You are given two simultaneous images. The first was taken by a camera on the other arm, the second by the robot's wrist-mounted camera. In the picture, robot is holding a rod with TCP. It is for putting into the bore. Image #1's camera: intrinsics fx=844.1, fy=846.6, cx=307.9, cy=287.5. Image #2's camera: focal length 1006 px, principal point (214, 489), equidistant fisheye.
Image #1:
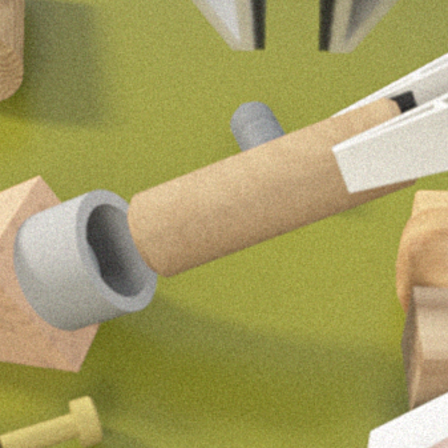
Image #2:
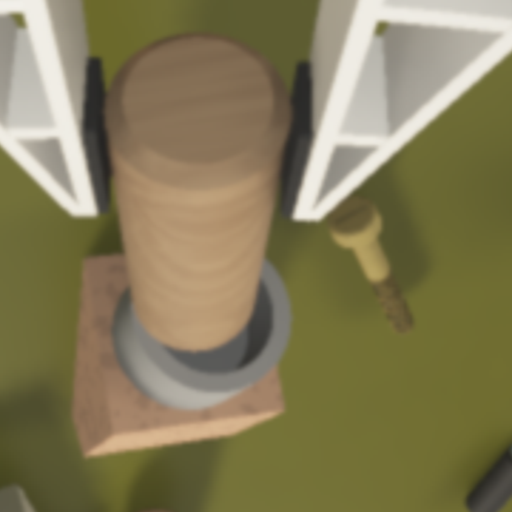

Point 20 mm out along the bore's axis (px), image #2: (252, 277)
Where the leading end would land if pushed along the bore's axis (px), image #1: (129, 244)
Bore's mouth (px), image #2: (213, 311)
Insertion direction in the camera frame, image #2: [-0.29, 0.08, 0.95]
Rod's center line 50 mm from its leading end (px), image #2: (196, 147)
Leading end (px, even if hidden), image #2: (193, 295)
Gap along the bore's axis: 0.0041 m
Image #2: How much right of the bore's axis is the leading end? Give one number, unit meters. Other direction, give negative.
-0.0044
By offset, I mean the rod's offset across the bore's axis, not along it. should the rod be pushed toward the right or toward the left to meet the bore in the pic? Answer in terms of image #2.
toward the right
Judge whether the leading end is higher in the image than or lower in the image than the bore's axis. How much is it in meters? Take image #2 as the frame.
Higher, 0.0011 m
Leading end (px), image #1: (144, 239)
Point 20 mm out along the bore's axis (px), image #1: (196, 222)
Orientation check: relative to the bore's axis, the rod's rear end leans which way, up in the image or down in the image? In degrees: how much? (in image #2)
Up, 4 deg
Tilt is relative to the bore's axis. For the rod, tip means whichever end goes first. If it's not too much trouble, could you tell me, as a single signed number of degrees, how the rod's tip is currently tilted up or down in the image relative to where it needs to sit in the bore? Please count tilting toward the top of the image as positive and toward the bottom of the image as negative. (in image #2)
-4°
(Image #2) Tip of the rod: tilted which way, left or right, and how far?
15° to the right
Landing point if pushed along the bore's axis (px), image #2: (186, 302)
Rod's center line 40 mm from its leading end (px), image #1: (315, 173)
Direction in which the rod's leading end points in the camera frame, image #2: [-0.03, 0.15, 0.99]
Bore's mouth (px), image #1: (118, 250)
